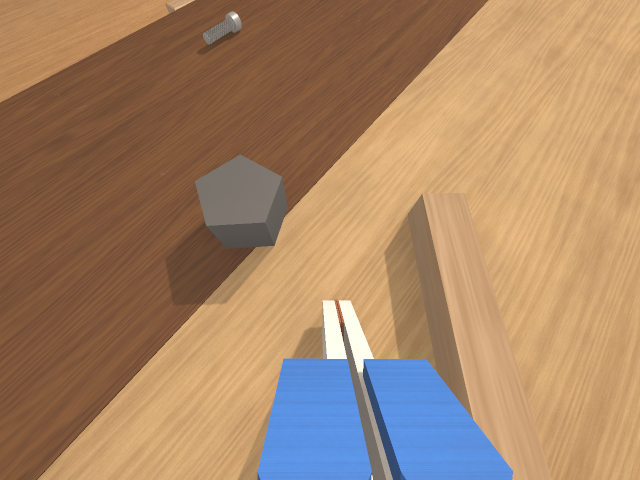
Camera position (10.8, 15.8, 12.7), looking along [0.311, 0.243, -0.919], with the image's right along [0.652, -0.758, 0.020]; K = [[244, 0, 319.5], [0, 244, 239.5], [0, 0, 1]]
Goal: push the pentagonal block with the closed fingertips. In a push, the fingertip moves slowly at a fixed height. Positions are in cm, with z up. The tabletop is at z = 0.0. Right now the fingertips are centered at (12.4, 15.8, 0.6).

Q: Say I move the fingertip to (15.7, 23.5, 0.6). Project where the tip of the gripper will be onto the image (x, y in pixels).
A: (271, 185)

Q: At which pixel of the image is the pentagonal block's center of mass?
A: (245, 206)

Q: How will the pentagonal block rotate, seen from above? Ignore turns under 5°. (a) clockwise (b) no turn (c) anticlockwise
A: c

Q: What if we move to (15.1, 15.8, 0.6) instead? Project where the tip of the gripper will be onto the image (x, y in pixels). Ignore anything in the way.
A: (369, 275)
